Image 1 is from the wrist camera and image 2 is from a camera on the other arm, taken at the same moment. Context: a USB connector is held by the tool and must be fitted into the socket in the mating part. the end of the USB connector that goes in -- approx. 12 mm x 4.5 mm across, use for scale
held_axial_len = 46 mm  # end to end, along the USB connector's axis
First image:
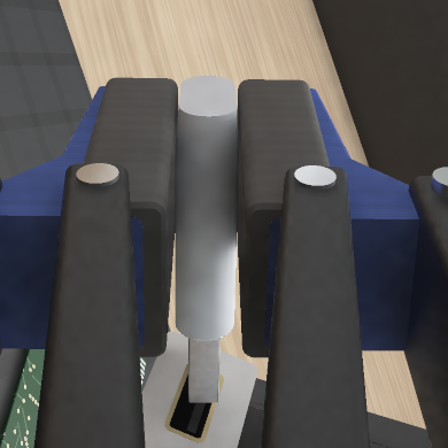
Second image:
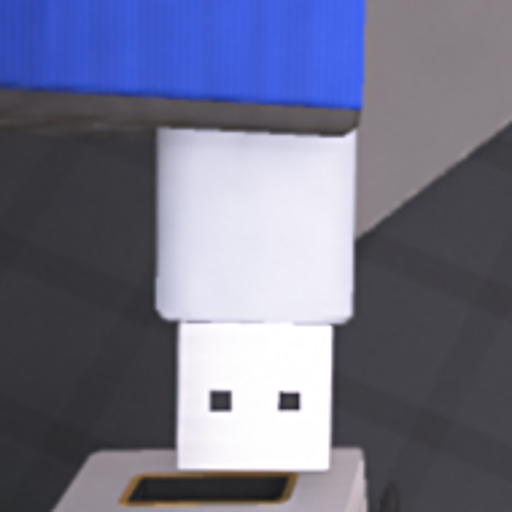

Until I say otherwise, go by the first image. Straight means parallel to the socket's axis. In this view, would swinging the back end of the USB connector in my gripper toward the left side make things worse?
Yes

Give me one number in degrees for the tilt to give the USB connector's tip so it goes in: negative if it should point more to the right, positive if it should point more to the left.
+17°

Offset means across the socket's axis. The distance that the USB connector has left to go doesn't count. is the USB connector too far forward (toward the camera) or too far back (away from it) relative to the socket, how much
too far back, 3.6 mm

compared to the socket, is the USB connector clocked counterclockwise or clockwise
counterclockwise

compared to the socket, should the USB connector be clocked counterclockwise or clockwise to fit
clockwise

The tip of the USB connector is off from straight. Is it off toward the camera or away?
toward

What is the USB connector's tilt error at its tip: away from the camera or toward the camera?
The tip is off by 2° toward the camera.
